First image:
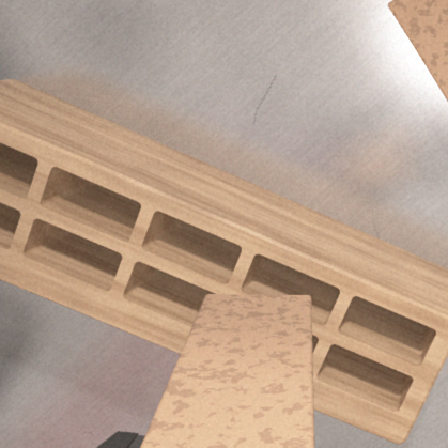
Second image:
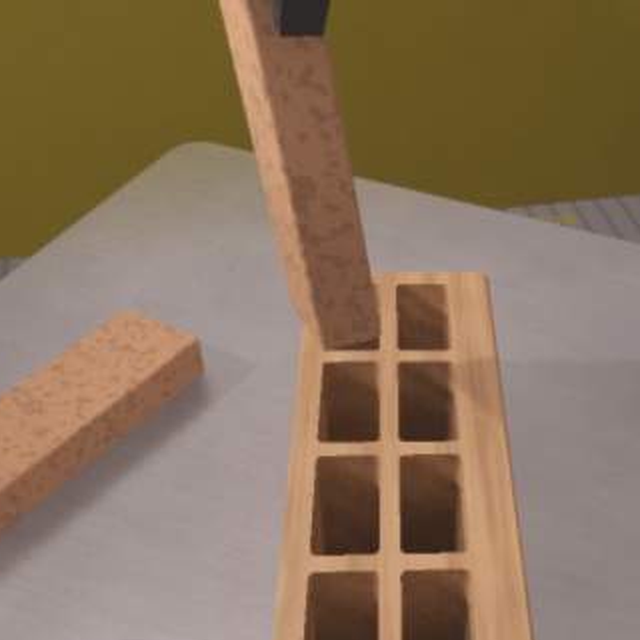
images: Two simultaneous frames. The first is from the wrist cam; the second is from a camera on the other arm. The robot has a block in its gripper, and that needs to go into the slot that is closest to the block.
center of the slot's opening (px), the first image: [290, 290]
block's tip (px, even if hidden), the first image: [258, 316]
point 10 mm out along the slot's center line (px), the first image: [282, 302]
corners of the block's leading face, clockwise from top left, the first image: [207, 295], [309, 296], [306, 336], [205, 336]
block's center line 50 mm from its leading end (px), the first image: [241, 406]
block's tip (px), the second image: [335, 320]
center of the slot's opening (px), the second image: [350, 400]
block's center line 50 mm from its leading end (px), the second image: [286, 88]
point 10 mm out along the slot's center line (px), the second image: [348, 368]
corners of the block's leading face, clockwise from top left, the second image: [294, 305], [344, 292], [379, 336], [325, 352]
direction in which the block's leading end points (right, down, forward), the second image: [0.11, 0.82, 0.56]
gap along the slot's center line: 26.4 mm
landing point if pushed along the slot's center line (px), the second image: [341, 409]
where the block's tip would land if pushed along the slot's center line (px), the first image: [283, 280]

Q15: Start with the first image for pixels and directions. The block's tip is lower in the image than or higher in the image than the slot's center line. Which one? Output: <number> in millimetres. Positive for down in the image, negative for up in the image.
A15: -3.3

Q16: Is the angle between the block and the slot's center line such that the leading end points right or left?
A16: left

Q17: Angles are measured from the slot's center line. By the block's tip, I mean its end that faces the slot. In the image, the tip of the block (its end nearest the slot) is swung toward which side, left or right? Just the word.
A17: left

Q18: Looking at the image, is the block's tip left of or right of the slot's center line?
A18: left

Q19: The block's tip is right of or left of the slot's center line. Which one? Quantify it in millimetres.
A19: left, 2.3 mm

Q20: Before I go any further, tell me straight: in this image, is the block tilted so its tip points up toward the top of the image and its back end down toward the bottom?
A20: No

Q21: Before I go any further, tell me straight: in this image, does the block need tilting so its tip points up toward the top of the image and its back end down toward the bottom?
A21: Yes

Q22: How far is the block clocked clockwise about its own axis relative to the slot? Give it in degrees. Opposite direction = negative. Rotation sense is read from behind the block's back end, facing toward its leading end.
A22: -19

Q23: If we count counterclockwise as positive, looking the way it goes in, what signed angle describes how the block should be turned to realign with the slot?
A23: -19°
